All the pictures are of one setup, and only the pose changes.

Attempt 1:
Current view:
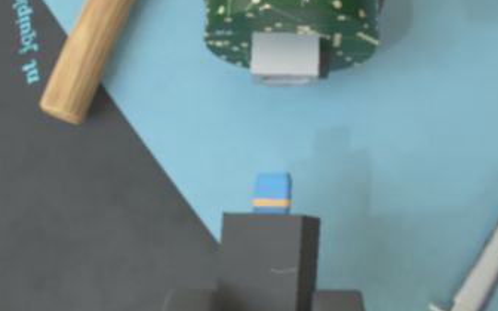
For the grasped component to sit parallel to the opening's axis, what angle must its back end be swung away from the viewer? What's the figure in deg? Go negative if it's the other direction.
-2
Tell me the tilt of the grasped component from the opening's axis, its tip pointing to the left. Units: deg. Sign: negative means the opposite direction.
-2
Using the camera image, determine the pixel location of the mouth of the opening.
(284, 80)
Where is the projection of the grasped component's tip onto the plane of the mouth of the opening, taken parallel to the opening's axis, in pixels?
(277, 76)
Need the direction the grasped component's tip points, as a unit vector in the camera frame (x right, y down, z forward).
[0.07, -0.99, 0.09]

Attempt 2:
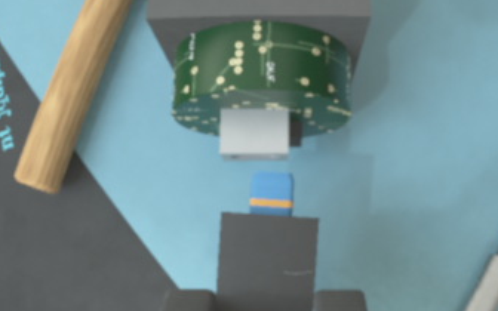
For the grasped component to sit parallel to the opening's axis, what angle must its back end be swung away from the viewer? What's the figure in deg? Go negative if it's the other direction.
-6
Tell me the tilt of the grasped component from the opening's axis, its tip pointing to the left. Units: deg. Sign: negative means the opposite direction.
-3
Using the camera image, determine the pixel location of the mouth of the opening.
(254, 157)
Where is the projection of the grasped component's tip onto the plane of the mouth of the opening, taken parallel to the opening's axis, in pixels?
(273, 151)
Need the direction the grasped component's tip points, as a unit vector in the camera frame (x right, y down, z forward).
[0.07, -1.00, 0.04]

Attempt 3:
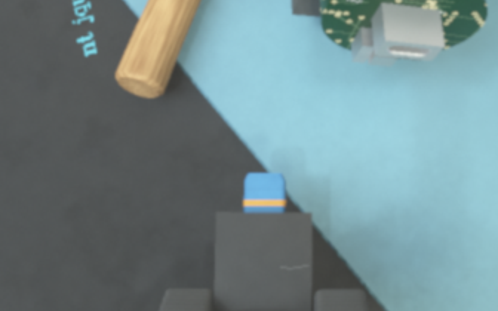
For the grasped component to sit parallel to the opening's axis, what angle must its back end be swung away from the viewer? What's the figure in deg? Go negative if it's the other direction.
-2
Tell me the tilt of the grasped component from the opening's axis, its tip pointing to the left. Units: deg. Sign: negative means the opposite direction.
-2
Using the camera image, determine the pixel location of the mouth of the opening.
(409, 51)
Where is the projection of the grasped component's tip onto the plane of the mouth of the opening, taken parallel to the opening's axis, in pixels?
(264, 54)
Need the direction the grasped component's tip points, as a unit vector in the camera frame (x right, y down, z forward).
[0.01, -0.99, 0.16]

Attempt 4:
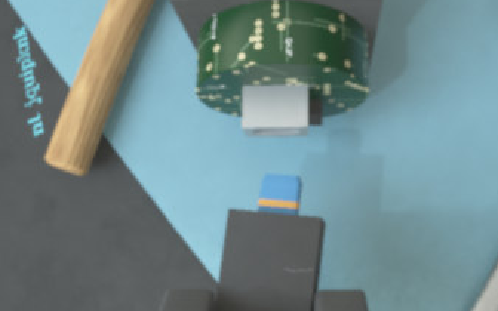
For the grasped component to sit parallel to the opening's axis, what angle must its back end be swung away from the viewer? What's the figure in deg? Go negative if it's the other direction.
1
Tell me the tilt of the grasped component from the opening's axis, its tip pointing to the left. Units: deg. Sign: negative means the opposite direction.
-7
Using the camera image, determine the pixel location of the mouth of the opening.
(276, 132)
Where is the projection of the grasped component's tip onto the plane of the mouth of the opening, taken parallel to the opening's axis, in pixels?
(283, 127)
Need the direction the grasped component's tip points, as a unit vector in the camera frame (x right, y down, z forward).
[0.12, -0.98, 0.18]

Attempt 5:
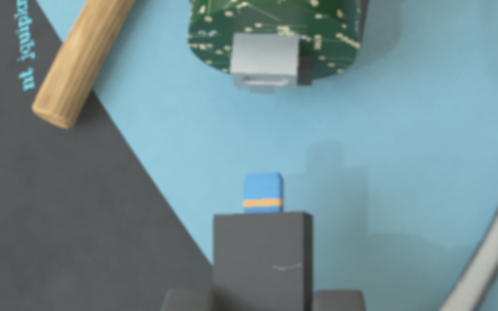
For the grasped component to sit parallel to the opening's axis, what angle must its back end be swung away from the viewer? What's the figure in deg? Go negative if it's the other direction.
-3
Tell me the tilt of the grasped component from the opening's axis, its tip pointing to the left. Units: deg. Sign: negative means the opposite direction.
3
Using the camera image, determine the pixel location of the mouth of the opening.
(264, 80)
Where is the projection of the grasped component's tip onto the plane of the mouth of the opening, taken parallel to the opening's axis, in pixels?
(270, 80)
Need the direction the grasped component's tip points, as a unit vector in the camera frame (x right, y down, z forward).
[0.00, -0.99, 0.14]

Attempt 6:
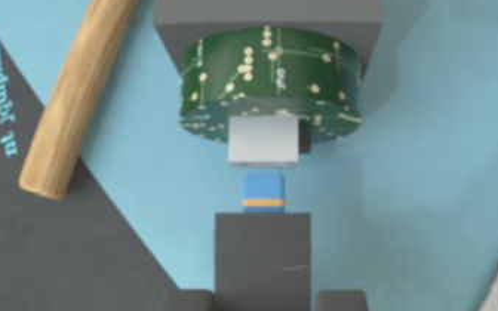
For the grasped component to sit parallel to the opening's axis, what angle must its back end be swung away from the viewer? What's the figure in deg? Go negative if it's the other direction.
0
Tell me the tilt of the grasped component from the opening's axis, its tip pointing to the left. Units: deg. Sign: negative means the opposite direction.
0
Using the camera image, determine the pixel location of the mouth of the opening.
(264, 165)
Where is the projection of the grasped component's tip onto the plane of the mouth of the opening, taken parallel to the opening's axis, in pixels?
(264, 165)
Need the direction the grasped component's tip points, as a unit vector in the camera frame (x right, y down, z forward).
[0.00, -0.99, 0.14]

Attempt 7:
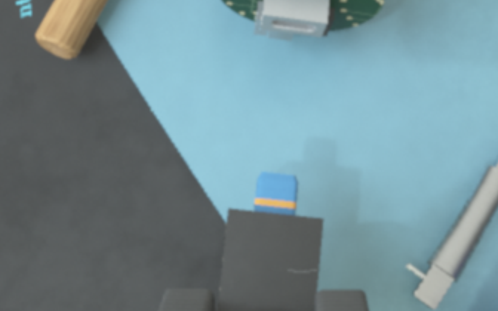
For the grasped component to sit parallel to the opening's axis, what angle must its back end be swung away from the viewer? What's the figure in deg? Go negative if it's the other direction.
0
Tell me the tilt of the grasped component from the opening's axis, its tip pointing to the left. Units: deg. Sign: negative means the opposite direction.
0
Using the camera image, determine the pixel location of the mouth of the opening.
(293, 26)
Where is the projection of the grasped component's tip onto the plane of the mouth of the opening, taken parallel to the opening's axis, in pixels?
(293, 25)
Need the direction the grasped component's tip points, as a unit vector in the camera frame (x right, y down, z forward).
[0.09, -0.99, 0.15]

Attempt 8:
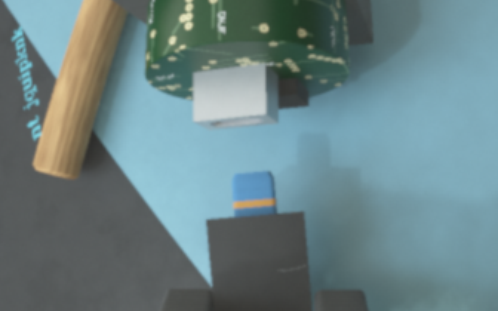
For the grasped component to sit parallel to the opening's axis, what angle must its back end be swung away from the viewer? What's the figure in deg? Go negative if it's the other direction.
-5
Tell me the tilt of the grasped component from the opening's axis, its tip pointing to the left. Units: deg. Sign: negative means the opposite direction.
4
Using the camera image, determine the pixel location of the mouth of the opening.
(236, 122)
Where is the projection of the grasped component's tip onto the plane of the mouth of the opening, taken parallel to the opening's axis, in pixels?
(251, 133)
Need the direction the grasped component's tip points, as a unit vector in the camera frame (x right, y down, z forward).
[-0.08, -1.00, 0.01]
